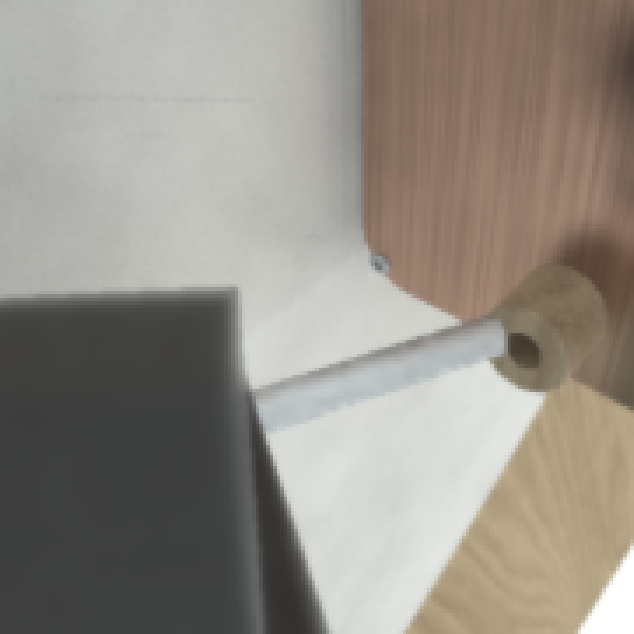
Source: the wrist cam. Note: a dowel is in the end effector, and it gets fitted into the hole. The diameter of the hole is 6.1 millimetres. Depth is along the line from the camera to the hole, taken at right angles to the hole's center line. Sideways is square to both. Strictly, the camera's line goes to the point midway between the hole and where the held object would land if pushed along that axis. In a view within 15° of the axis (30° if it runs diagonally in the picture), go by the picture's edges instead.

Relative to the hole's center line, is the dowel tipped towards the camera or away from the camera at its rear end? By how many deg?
away, 10°
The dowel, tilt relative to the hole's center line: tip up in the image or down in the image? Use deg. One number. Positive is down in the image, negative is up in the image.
22
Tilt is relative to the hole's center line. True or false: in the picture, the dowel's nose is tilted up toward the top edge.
False
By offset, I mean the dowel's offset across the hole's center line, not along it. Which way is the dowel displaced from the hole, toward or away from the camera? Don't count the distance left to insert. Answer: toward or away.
toward
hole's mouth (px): (522, 351)
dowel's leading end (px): (494, 335)
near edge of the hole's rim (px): (532, 341)
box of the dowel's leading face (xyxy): [482, 314, 506, 355]
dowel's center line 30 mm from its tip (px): (285, 403)
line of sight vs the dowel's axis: 60°
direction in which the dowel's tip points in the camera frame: [0.92, -0.31, 0.25]
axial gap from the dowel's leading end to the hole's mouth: 8.7 mm
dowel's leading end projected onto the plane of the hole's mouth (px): (527, 303)
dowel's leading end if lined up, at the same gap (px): (489, 384)
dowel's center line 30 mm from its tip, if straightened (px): (351, 471)
